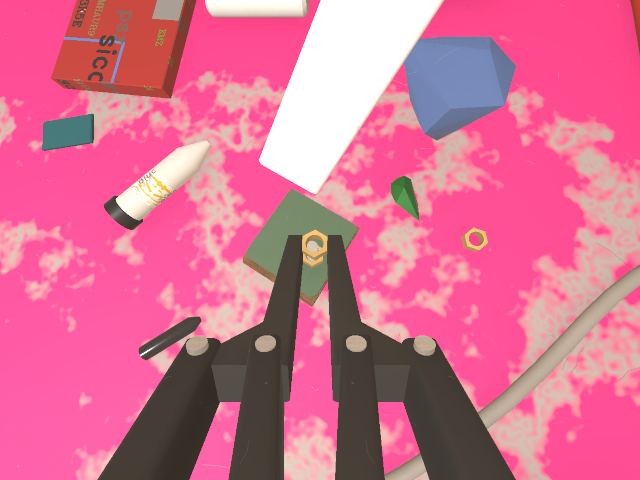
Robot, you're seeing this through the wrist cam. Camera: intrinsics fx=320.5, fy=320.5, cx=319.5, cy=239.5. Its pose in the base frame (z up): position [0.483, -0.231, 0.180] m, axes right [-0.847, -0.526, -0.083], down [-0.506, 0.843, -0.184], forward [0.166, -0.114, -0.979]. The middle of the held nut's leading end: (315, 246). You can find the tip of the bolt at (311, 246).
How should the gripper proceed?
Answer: Move the held nut 2 mm left and 3 mm farther from the camera. Then slide it straight on.
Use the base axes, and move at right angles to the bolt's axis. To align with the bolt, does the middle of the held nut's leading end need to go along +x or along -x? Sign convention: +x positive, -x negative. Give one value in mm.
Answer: 3
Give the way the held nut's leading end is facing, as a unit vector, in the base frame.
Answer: [-0.03, 0.11, -0.99]
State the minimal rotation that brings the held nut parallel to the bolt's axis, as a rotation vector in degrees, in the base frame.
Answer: [1, -2, 0]
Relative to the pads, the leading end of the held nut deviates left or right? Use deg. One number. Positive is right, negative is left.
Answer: 3
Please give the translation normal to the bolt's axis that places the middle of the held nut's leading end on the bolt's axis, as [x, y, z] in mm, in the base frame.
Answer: [3.2, -1.3, -0.2]
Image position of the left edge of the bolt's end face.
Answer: (304, 247)
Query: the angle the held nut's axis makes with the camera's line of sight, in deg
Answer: 16
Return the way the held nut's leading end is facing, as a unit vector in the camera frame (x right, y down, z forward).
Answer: [0.05, 0.29, 0.96]
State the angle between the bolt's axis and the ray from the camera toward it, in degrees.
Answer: 16
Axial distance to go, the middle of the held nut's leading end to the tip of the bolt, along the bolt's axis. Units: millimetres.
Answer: 10 mm
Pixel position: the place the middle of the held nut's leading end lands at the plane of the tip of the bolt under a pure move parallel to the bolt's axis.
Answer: (316, 253)
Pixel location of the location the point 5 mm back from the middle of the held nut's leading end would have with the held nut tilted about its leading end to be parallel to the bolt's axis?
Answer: (315, 243)
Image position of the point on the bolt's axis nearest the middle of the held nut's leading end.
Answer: (310, 240)
